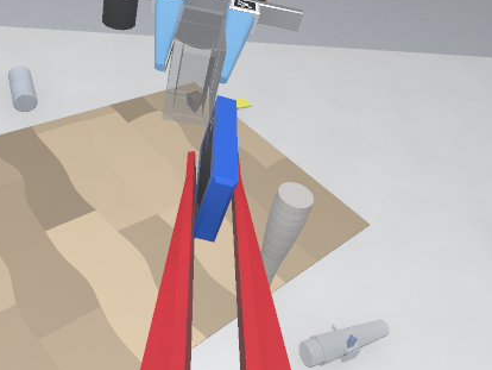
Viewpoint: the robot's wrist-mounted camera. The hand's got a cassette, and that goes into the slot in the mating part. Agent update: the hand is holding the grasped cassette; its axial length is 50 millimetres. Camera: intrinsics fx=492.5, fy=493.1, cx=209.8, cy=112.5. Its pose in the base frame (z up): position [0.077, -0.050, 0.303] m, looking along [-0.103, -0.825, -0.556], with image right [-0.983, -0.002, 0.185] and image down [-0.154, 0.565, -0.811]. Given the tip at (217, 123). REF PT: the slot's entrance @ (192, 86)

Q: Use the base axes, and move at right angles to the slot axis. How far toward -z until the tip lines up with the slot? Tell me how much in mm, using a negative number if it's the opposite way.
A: -1.0

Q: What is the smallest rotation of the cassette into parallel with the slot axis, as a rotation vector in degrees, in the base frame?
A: [-4, 0, 3]

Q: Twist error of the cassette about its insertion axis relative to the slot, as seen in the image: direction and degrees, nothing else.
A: clockwise 5.1°

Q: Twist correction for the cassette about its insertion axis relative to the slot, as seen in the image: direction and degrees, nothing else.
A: counterclockwise 5.1°

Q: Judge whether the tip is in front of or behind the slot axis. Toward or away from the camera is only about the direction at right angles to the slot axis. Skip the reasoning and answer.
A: Behind

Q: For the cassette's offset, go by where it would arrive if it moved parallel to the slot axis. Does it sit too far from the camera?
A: Yes.

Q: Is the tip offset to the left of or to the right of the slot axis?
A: Right

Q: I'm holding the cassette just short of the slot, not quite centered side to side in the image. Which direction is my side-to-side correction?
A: Leftward.

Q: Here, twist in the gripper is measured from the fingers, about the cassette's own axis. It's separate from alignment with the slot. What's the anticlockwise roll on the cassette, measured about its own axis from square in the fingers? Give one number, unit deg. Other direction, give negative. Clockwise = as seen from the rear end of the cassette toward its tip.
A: -16.8

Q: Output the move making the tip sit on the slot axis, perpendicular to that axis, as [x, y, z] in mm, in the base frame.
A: [10.1, 0.0, 1.0]

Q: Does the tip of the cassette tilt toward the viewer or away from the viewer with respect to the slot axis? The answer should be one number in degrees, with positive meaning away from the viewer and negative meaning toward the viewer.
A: 4.4

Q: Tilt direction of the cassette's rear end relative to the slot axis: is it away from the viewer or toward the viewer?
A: Toward

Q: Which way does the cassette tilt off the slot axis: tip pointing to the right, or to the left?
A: Right

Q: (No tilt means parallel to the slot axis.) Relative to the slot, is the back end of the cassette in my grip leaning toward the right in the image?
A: No

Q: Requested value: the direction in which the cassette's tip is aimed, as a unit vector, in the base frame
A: [-0.05, -0.99, -0.09]

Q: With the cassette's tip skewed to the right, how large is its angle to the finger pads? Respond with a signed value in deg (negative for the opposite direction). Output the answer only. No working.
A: 2.2

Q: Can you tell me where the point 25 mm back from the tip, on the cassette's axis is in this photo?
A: (216, 161)

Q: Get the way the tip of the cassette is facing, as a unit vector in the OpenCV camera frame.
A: [0.04, -0.48, 0.88]

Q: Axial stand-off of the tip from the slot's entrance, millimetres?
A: 21.6 mm

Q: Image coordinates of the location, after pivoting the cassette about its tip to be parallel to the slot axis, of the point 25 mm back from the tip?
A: (219, 166)

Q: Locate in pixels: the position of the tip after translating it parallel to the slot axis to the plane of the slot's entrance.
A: (217, 92)
